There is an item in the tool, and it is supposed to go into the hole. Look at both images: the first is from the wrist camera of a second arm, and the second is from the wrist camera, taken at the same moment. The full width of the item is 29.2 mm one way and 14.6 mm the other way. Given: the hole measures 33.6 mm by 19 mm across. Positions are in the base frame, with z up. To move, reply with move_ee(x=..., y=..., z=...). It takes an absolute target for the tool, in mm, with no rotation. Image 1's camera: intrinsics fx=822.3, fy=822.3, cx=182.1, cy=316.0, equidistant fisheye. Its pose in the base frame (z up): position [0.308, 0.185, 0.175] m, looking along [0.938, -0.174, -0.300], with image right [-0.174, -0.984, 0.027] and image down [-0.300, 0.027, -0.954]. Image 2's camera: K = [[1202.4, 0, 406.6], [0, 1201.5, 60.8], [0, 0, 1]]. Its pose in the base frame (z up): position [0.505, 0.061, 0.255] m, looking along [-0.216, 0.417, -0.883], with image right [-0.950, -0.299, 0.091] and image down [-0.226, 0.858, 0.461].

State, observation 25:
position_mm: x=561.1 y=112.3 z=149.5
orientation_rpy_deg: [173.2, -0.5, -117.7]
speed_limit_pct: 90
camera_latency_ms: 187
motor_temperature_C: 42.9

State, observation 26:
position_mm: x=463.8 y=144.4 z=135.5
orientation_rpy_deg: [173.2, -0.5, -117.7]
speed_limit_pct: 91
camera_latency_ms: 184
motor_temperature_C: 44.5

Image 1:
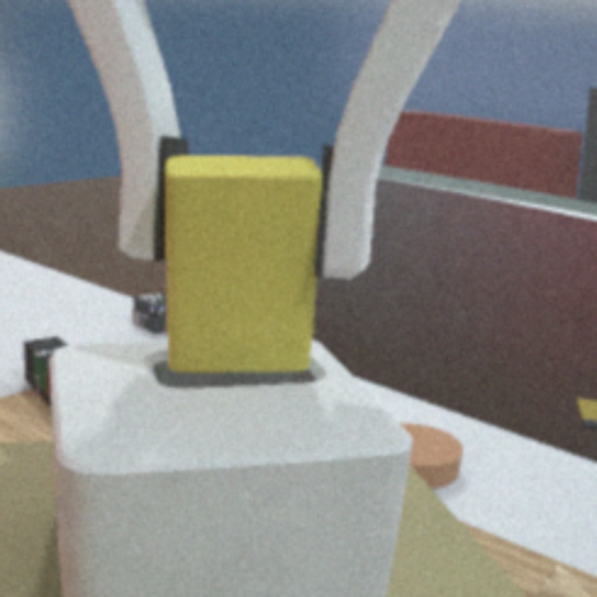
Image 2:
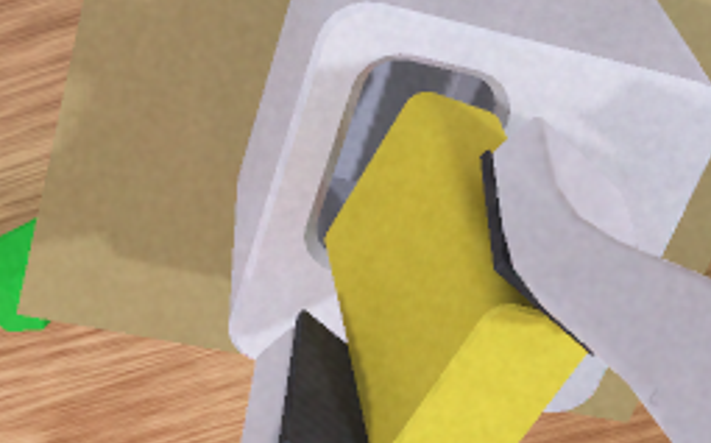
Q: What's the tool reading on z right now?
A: 135.5 mm
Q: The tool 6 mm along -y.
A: move_ee(x=463.8, y=138.4, z=135.5)
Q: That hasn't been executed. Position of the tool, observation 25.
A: x=561.1 y=112.3 z=149.5
